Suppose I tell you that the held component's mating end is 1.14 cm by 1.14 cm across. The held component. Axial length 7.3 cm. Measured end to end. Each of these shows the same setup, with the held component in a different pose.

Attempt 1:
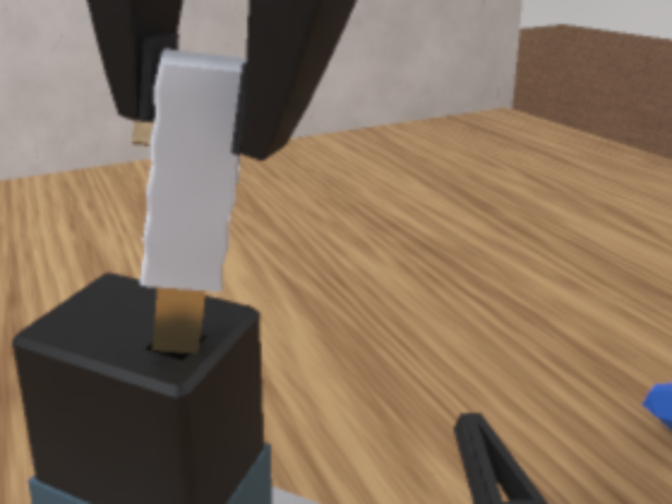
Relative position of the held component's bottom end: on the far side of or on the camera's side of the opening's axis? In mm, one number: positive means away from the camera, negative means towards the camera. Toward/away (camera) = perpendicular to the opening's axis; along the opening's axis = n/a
-0.2
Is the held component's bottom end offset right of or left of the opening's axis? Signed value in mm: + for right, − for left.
-0.1
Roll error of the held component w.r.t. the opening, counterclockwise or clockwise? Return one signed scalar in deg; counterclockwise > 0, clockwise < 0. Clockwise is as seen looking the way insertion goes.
31
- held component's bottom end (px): (175, 338)
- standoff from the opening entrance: 1.4 mm

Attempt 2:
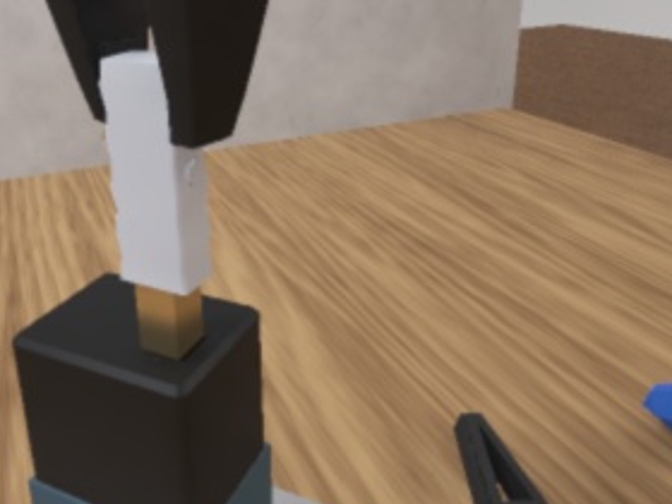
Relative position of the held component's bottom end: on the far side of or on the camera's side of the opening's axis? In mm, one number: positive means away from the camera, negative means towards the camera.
-1.1
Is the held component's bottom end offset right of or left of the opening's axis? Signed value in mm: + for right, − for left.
-0.9
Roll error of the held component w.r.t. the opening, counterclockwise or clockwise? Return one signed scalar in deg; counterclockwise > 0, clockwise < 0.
-2
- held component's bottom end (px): (172, 343)
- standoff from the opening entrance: 0.7 mm

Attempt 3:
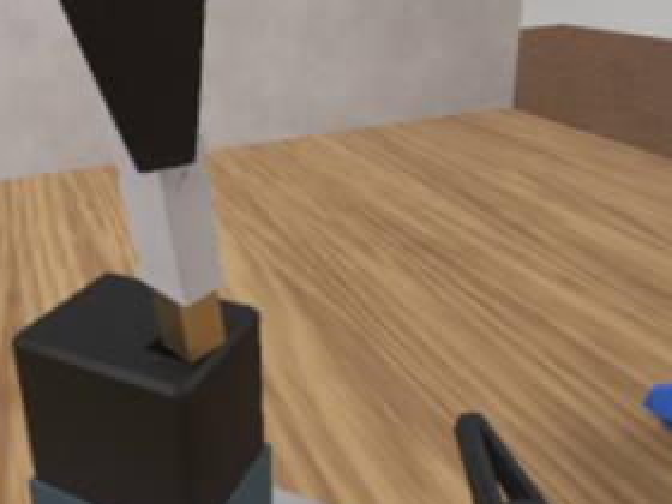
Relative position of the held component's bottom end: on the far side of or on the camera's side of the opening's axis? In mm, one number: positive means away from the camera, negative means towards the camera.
-2.9
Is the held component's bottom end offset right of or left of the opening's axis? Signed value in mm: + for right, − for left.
4.6
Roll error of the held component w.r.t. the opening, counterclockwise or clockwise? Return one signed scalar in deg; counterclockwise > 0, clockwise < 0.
-20
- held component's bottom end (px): (194, 344)
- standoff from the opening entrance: 1.0 mm

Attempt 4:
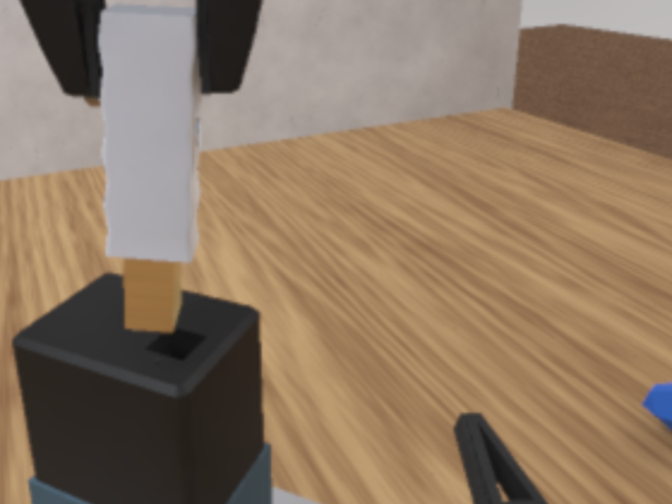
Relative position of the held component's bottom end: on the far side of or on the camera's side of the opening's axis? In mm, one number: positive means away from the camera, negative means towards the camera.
-6.7
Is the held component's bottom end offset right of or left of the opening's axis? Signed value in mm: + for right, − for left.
-5.0
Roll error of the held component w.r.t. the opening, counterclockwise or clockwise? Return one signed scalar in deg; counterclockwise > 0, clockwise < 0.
23
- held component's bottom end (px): (153, 317)
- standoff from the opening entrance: 12.0 mm

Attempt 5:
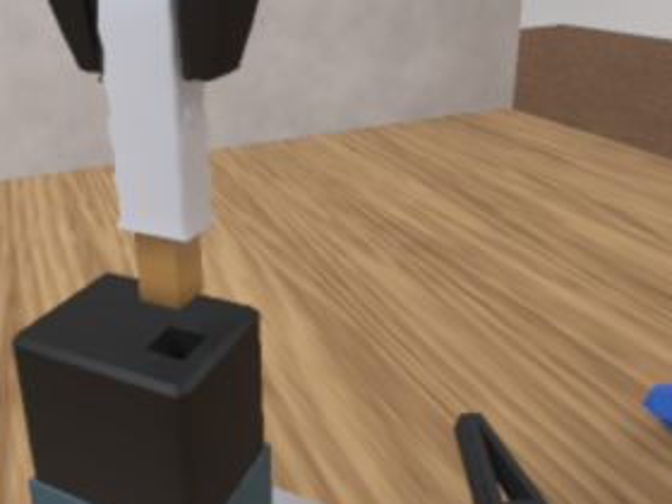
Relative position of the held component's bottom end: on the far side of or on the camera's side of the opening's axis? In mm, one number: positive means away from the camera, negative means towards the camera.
0.0
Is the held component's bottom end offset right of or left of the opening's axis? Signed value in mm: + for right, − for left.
0.0
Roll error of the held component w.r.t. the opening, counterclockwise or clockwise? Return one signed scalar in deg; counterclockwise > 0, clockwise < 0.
0
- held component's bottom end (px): (172, 295)
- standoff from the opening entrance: 13.8 mm

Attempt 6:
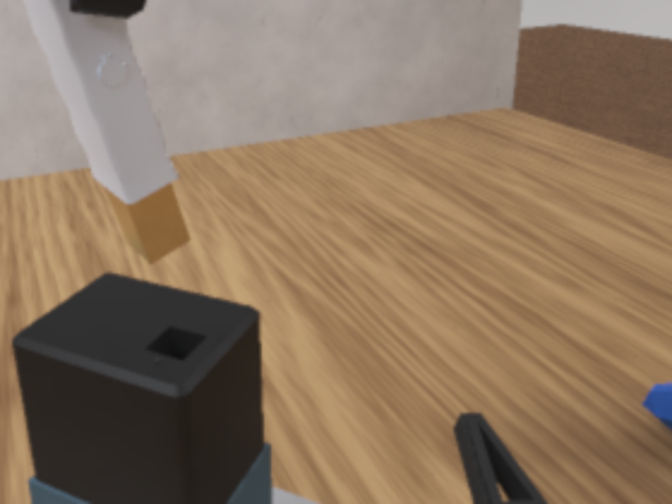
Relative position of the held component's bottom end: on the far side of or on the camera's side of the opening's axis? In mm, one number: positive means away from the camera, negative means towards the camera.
-3.1
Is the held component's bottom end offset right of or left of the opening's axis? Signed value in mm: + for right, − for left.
-2.1
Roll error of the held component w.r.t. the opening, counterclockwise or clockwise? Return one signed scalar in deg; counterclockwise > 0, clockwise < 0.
-29
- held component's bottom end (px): (159, 243)
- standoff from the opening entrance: 29.7 mm

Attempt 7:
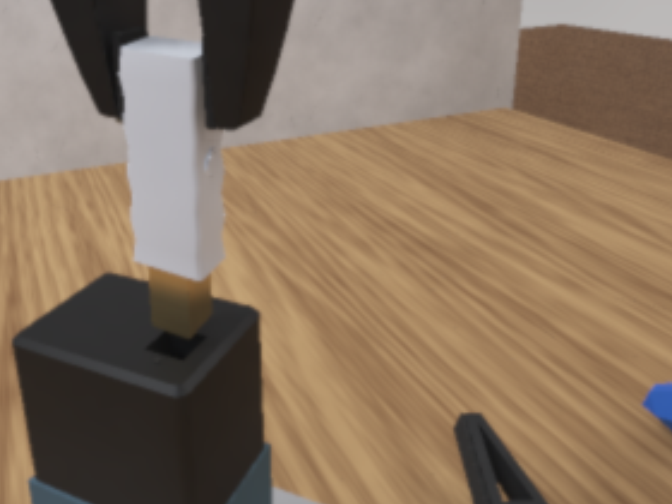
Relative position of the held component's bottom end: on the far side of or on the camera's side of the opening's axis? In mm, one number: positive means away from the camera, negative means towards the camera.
4.2
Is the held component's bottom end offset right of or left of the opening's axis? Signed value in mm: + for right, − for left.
2.0
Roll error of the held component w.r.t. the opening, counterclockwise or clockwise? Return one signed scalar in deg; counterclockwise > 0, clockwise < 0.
0
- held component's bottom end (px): (182, 321)
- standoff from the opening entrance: 3.6 mm

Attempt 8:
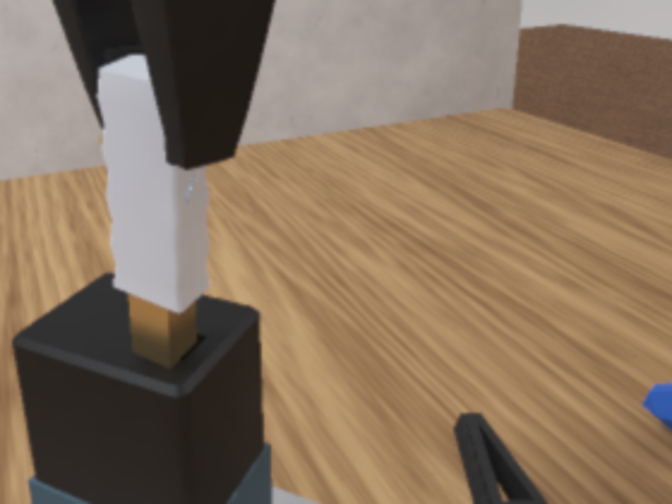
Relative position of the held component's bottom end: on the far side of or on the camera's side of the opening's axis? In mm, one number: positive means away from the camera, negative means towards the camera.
-3.7
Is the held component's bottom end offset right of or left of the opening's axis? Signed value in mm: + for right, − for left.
-3.0
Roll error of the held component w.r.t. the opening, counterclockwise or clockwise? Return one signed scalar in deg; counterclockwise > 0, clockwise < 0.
-3
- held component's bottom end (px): (164, 348)
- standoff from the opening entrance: 1.3 mm
